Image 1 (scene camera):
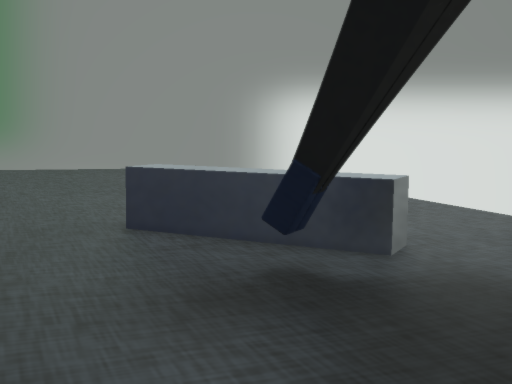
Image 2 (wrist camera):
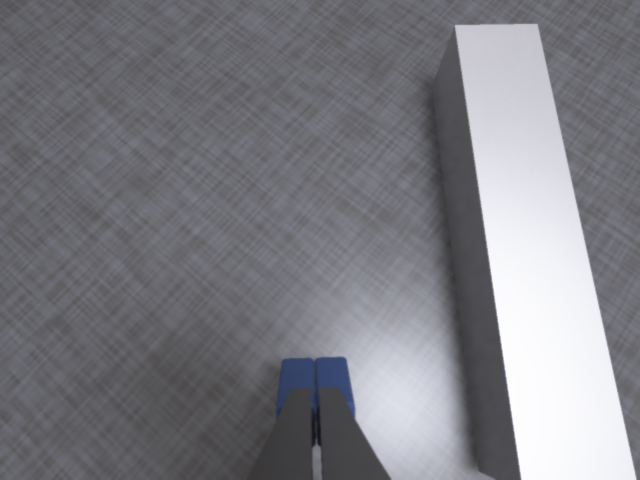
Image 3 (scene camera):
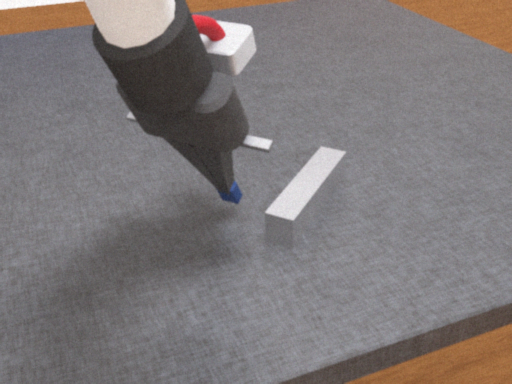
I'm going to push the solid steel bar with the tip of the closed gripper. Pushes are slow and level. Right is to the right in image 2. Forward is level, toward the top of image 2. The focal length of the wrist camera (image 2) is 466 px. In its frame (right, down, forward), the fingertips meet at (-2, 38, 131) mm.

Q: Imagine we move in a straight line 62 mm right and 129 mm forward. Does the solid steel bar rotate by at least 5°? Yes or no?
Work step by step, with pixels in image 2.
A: The push goes from (314, 375) to (482, 12).
In image 2, it goes mostly up.
The center of mass is at (509, 237).
The push's line passes left of the center of mass.
Pushing up, left of the center of mass, turns it clockwise.
Answer: Yes
